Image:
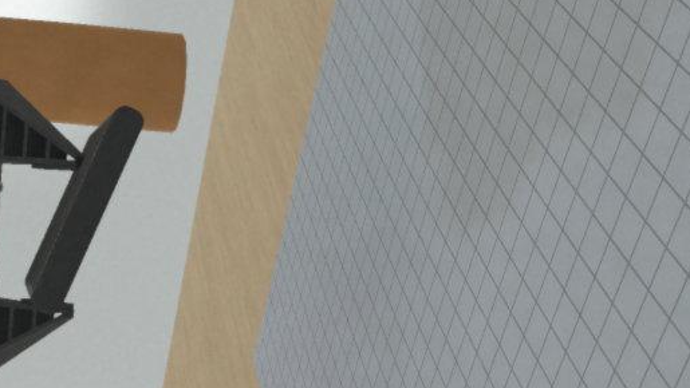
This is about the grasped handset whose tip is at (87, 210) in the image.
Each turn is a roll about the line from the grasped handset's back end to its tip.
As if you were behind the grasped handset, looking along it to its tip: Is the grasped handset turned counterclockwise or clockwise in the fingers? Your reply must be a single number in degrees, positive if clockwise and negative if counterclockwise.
-20
